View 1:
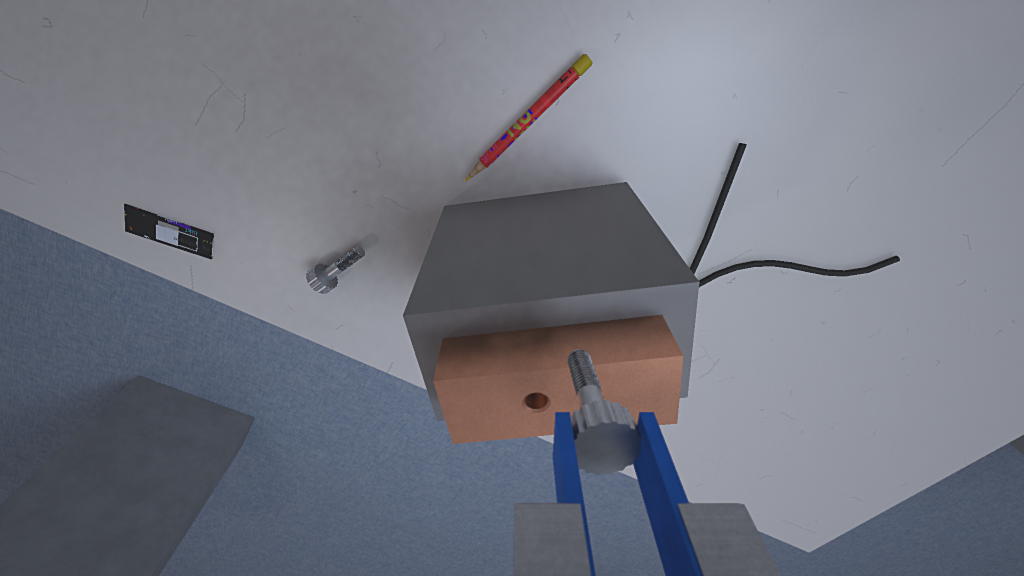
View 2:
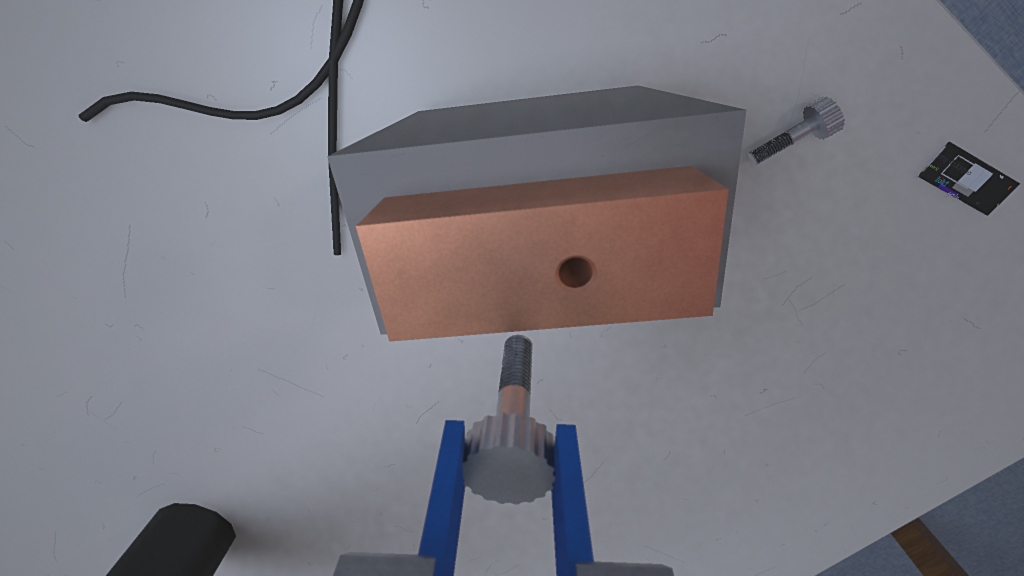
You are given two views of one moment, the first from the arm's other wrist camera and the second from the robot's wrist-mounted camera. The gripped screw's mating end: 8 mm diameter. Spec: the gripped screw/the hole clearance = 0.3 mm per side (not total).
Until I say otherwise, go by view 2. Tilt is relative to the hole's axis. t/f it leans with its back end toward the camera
false
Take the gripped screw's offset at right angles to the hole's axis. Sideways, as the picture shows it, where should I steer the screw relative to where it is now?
Further right
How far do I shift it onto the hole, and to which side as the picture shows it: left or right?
17 mm to the right
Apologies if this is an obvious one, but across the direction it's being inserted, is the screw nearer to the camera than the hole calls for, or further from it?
further
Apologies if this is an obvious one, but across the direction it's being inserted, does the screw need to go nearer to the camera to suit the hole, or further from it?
nearer
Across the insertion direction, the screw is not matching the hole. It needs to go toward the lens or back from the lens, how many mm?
Toward the lens, 20 mm.
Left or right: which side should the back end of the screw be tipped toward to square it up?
Right
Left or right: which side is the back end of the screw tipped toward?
Left
